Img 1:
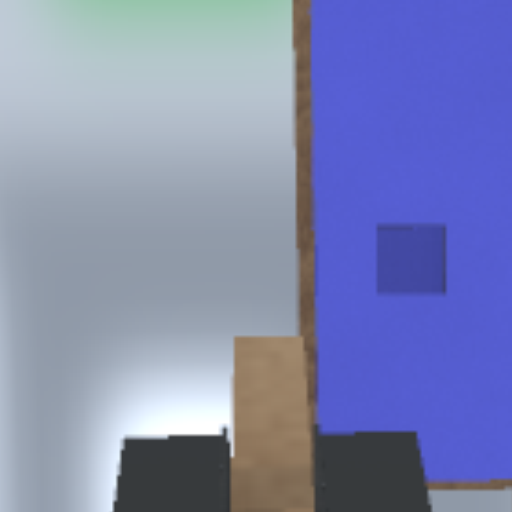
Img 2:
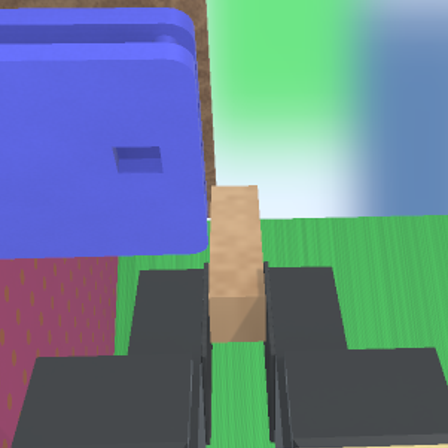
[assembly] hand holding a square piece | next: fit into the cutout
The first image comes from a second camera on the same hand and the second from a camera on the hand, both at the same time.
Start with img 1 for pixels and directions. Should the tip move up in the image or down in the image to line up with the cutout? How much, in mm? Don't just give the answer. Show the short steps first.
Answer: Tip at (269, 366), cutout at (411, 259)
Gap along the axis ≈ 20.6 mm
Pushed straight in, it lands at (270, 368)
Its miss has a component of 108.8 px down in the image
Scale that way ≈ 7.23 px/mm
Offset = 108.8 / 7.23 = 15.0 mm
=> up, 15.0 mm

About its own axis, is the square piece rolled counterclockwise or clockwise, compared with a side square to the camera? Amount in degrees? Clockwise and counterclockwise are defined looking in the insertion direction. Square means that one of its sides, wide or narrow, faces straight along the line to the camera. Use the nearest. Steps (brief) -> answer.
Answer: Across its tip, its midline runs from (235, 367) to (303, 366)
Square to the camera, that would run from (235, 367) to (303, 366)
So it's rolled about 0°
=> 0 degrees

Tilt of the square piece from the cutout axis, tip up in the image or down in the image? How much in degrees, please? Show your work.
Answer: Tip at (269, 366)
20 mm back along its center line: (271, 456)
If it were straight, that would be at (267, 365)
The difference has a component of 91.5 px down in the image
At about 9.1 px/mm, that's 91.5 / 9.1 = 10.1 mm
Its back end leans asin(10.1 / 20) = 30° that way, so its tip points up in the image
=> up, 30 degrees

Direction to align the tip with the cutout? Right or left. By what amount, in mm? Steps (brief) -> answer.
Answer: Tip at (269, 366), cutout at (411, 259)
Gap along the axis ≈ 20.6 mm
Pushed straight in, it lands at (270, 368)
Its miss has a component of 140.4 px left
Scale that way ≈ 7.15 px/mm
Offset = 140.4 / 7.15 = 19.6 mm
=> right, 19.6 mm

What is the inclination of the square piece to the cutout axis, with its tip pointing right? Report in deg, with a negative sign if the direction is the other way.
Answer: -1

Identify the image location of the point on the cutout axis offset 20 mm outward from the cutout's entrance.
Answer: (427, 245)

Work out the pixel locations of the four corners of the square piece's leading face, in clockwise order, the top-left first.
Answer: (233, 337), (303, 336), (303, 395), (236, 396)

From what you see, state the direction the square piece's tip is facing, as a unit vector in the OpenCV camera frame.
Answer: [-0.06, -0.59, 0.81]

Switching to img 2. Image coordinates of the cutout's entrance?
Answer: (138, 160)

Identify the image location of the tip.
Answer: (235, 206)

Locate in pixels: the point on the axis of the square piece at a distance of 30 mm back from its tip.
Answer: (237, 298)

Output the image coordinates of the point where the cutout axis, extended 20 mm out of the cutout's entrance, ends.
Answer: (136, 244)

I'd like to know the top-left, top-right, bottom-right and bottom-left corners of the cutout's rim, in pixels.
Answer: (111, 147), (159, 146), (163, 172), (118, 173)

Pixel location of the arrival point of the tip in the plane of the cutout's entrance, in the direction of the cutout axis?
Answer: (232, 115)
